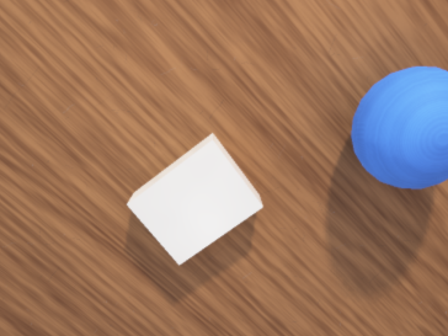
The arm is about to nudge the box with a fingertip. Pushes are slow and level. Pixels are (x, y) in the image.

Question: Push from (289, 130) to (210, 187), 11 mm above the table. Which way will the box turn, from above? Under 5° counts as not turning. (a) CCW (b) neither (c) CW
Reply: b
